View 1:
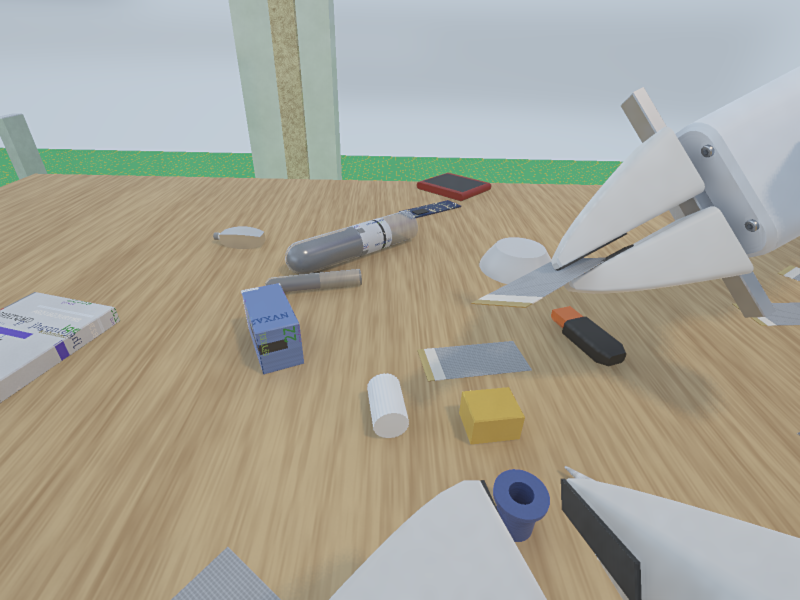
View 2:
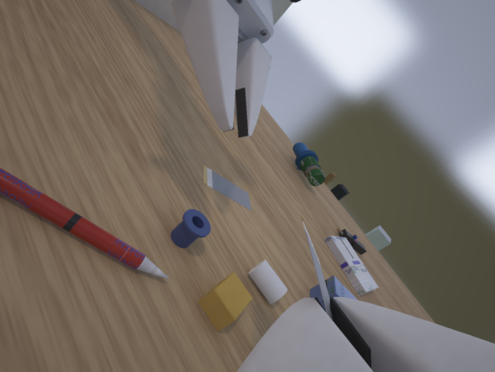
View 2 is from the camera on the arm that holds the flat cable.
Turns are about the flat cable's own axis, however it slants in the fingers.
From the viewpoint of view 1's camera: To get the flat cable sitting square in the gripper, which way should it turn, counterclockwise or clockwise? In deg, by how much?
counterclockwise, 21 degrees
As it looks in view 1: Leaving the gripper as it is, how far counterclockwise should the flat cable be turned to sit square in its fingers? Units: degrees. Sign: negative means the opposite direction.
21
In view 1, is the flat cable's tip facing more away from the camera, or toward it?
toward
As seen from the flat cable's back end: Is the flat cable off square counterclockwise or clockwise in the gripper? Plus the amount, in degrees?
counterclockwise, 21 degrees
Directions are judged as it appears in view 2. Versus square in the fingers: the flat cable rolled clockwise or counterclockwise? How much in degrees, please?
counterclockwise, 21 degrees
